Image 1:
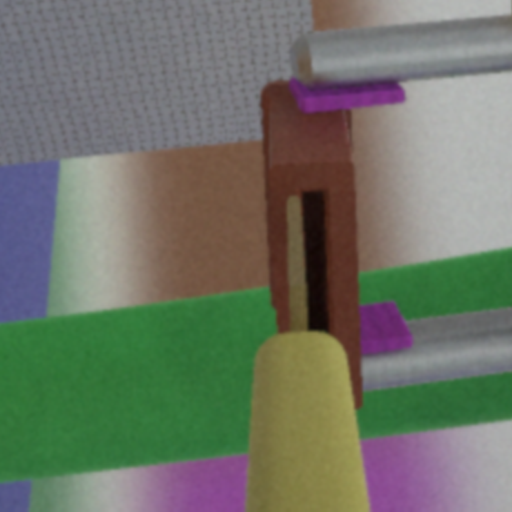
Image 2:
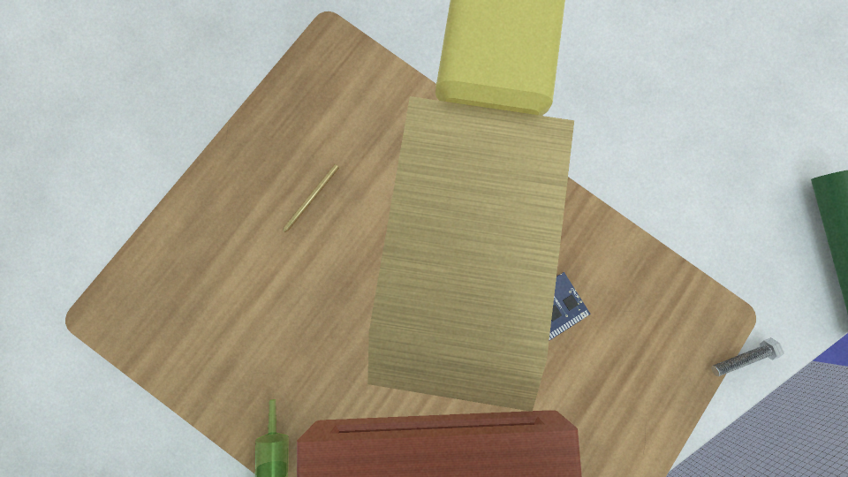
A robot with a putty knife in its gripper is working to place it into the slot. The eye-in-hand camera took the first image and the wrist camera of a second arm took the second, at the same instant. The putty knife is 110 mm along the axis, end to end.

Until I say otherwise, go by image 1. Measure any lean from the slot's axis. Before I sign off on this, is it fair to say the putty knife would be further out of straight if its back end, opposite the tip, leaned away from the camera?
No

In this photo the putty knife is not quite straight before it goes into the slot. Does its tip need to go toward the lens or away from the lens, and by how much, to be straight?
Toward the lens, 11.4°

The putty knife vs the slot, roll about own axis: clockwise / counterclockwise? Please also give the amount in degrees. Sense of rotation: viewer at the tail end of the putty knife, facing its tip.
0.0°

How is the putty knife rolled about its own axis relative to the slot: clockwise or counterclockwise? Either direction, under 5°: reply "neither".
neither

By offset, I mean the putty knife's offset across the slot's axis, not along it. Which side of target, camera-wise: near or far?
Near.

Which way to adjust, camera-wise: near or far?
Far.
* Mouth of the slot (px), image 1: (317, 289)
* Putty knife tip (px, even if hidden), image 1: (297, 287)
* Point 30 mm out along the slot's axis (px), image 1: (326, 411)
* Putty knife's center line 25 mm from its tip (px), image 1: (300, 348)
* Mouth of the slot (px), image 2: (436, 424)
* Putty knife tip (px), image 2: (449, 397)
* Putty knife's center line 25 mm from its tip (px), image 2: (472, 239)
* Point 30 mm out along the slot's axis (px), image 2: (428, 224)
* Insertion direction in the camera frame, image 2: [0.04, 0.99, -0.15]
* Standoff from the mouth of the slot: 3 mm
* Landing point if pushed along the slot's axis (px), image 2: (450, 419)
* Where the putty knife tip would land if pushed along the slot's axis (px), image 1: (297, 276)

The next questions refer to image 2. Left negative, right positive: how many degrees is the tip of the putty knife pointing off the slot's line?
-11.4°

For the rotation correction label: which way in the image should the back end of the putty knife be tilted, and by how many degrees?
Left, 11.4°
